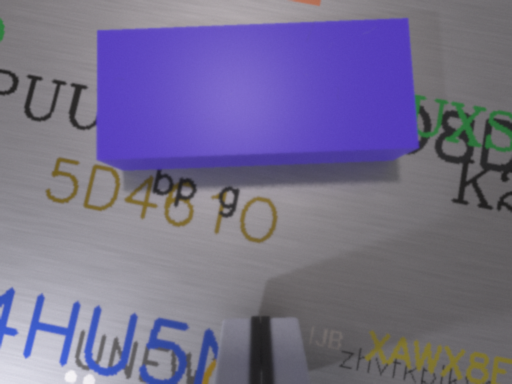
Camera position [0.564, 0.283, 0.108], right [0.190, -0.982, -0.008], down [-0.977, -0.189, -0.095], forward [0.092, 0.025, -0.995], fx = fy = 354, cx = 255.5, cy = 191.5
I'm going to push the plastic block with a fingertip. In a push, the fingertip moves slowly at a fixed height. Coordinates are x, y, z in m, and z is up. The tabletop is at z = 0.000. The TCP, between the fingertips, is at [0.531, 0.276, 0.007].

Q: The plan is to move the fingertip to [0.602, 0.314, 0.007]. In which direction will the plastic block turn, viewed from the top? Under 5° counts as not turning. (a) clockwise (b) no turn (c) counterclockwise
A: a

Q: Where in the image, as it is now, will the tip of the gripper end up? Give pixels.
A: [179, 77]
